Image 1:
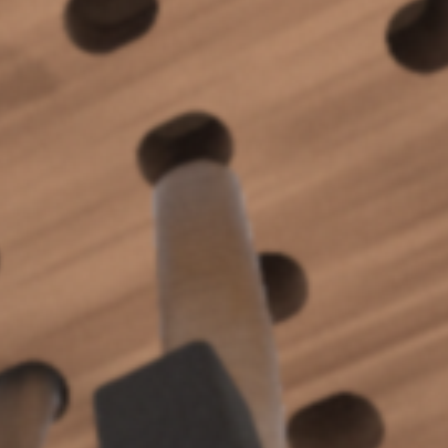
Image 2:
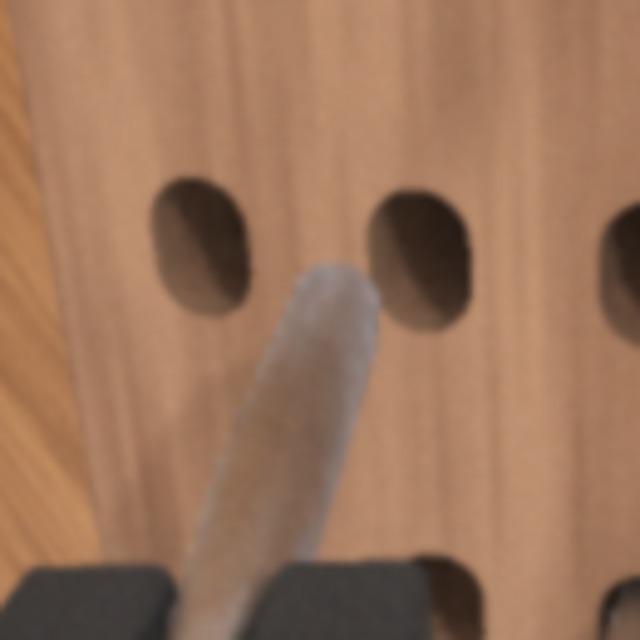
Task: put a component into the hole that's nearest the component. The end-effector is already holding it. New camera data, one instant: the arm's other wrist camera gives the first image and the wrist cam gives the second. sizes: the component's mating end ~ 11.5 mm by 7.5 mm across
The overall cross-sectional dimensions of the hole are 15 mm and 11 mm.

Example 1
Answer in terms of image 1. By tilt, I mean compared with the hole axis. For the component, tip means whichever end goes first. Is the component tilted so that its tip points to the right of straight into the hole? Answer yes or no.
no
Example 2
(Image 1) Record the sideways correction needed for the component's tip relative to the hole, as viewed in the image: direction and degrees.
Right, 1.9°
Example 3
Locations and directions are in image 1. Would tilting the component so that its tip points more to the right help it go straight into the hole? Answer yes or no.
yes
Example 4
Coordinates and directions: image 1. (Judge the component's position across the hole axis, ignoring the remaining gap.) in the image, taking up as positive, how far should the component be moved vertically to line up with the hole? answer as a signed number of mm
-1.6 mm
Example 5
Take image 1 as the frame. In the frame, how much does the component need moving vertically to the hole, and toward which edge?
1.6 mm, toward the bottom edge
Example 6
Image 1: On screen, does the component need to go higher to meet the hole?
No
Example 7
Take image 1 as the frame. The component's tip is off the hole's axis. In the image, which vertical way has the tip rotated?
Up
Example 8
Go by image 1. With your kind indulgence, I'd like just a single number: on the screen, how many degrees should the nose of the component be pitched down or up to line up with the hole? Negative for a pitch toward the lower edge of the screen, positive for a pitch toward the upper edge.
-13.4°
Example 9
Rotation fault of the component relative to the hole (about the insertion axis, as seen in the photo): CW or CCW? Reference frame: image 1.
CW
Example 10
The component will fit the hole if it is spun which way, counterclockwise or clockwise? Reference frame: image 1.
counterclockwise
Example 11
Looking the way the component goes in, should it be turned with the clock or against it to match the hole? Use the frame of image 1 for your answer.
Against it
